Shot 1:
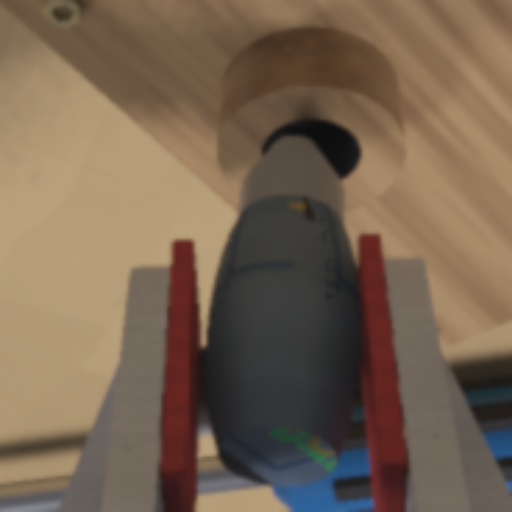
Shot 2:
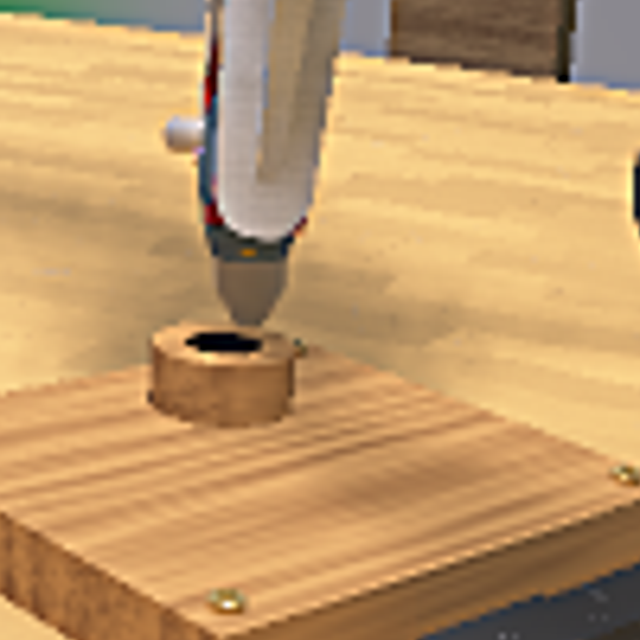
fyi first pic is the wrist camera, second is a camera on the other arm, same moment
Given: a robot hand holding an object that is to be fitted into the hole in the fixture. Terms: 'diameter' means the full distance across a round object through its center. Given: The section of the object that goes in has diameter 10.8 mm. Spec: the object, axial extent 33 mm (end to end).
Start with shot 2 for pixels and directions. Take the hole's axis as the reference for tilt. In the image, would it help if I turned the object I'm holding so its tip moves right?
No
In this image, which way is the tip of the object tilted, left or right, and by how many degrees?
Right, 4 degrees
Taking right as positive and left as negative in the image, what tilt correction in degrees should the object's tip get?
-4°
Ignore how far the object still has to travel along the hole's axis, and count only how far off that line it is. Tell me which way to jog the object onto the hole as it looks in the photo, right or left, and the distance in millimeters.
Left, 3 millimeters
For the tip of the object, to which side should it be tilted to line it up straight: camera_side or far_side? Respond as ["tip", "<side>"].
["tip", "far_side"]
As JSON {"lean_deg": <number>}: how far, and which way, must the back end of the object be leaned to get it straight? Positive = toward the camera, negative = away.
{"lean_deg": 3}
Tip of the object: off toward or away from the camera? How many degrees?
Toward, 3°
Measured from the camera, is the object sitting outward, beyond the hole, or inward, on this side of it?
Outward
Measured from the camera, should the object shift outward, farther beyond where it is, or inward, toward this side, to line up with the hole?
Inward
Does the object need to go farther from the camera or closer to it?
Closer to the camera, by 2 mm.
